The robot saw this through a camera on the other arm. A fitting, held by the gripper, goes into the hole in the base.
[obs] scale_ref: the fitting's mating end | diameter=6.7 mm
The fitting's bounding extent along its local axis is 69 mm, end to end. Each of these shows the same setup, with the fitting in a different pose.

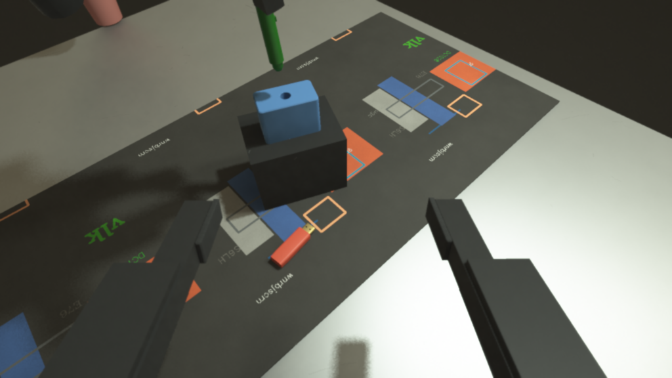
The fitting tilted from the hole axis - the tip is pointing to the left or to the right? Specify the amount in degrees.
right, 3°
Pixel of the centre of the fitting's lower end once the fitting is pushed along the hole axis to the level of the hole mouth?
(282, 93)

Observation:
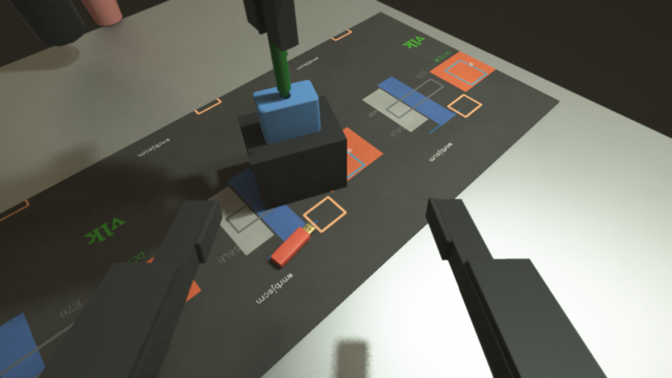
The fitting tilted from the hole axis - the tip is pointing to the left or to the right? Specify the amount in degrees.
0°
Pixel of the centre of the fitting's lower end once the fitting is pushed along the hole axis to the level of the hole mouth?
(285, 95)

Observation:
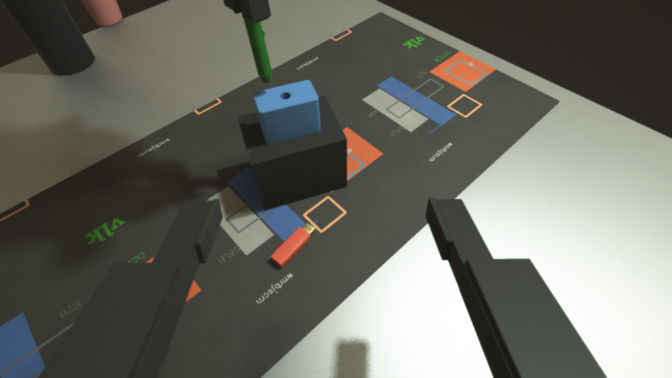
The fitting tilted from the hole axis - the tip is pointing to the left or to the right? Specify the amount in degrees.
right, 2°
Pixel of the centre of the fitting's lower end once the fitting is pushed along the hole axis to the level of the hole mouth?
(269, 91)

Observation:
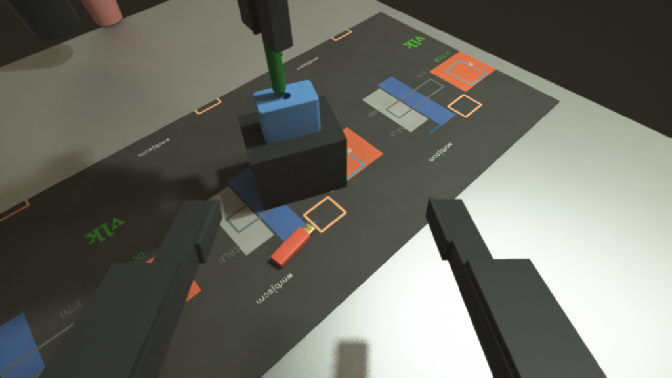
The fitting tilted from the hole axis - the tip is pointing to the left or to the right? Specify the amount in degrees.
0°
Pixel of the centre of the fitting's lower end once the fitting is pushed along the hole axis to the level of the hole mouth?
(280, 95)

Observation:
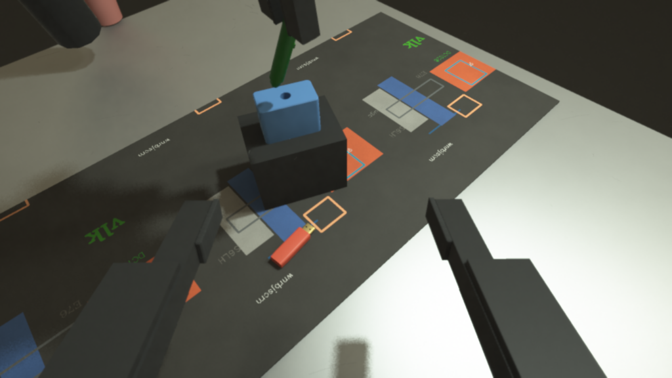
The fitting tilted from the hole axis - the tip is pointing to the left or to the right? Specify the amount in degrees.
left, 19°
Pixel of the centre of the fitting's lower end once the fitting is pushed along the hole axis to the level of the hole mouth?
(278, 103)
